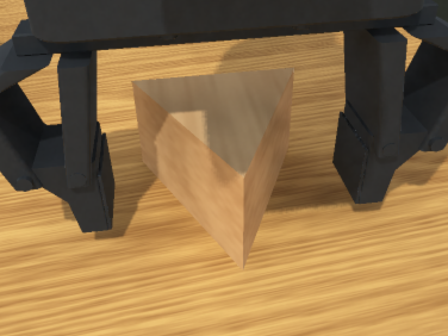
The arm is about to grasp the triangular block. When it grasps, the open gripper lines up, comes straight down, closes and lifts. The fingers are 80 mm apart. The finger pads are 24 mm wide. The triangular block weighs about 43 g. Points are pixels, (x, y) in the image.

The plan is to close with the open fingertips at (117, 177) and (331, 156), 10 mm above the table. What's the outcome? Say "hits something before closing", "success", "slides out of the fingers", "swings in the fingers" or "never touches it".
success
